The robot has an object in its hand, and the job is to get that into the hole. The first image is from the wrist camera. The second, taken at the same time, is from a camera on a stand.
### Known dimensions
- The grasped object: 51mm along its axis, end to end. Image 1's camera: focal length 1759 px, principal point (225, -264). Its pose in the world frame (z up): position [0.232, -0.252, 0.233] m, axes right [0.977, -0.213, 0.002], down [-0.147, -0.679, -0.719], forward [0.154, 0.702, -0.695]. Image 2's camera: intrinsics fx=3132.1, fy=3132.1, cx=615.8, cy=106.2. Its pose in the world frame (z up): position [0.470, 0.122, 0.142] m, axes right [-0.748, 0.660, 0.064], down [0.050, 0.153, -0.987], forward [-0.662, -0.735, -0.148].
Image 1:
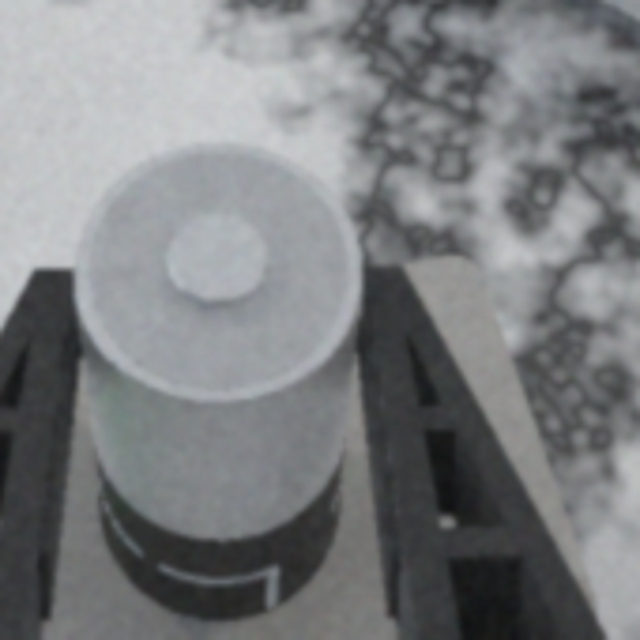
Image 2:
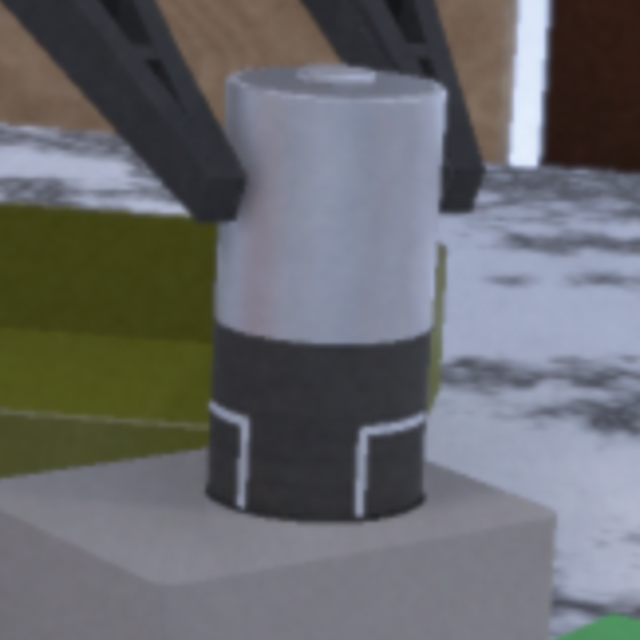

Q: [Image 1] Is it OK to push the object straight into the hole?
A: Yes. It's lined up and straight, so guide it straight in.
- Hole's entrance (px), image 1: (219, 494)
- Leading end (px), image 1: (220, 496)
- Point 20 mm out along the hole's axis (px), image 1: (219, 411)
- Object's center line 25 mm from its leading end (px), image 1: (219, 391)
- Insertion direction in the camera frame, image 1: [0.00, 0.72, 0.69]
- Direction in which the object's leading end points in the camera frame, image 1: [0.00, 0.72, 0.69]
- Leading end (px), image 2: (314, 490)
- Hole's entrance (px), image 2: (315, 492)
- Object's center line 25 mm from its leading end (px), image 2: (325, 287)
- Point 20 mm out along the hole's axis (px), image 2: (323, 330)
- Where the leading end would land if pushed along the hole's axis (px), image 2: (314, 491)
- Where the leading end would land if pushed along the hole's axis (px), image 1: (220, 496)
